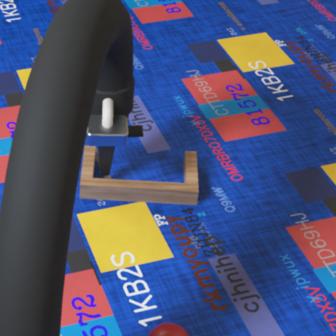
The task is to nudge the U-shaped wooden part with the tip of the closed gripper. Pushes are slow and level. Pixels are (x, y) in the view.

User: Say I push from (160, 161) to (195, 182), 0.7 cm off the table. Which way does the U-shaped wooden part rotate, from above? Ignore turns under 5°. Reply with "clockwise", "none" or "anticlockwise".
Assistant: clockwise
